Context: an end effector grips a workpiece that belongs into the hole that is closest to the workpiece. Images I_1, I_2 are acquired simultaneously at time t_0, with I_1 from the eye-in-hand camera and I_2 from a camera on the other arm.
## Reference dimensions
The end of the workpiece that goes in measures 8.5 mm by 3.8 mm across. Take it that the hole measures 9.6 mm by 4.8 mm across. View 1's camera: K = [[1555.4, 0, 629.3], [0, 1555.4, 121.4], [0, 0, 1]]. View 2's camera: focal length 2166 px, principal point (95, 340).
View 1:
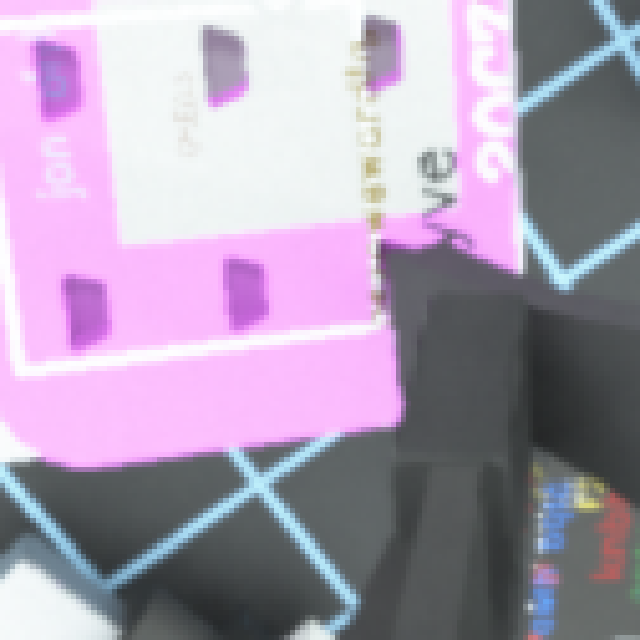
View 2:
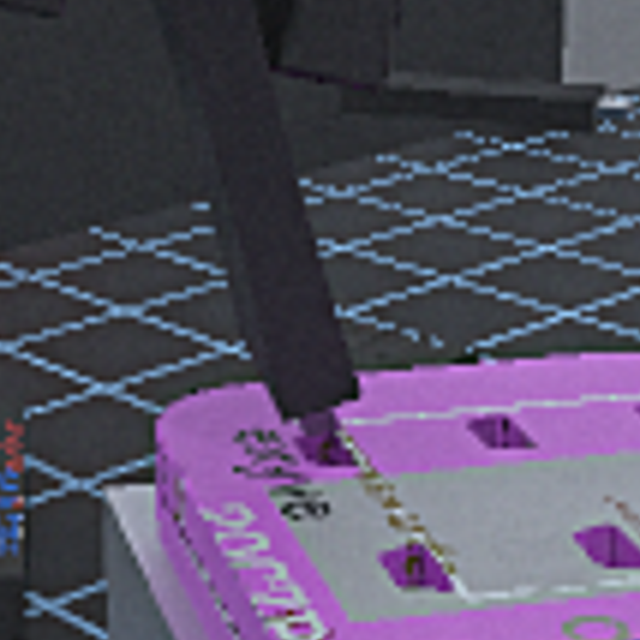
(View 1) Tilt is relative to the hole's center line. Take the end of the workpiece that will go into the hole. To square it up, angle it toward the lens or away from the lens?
Toward the lens
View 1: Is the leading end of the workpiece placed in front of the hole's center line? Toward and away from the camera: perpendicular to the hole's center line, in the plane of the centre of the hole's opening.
no
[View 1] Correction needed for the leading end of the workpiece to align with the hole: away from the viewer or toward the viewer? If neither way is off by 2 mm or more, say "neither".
toward
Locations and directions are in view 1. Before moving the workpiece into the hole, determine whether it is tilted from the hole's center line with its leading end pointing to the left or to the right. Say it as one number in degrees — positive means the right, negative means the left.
-18
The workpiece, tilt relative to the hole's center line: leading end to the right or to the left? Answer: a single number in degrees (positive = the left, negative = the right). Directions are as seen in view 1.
18
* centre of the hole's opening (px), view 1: (397, 275)
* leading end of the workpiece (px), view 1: (402, 311)
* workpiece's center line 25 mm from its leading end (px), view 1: (495, 346)
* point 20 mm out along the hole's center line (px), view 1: (422, 337)
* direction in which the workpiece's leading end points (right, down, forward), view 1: [-0.52, -0.04, 0.85]
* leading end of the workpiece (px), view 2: (312, 415)
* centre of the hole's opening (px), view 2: (323, 449)
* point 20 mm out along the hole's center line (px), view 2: (326, 253)
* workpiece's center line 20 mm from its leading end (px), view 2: (266, 246)
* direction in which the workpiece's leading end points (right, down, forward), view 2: [0.27, 0.81, 0.52]
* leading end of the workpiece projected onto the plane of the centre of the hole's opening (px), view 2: (312, 434)
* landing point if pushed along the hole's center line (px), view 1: (399, 305)
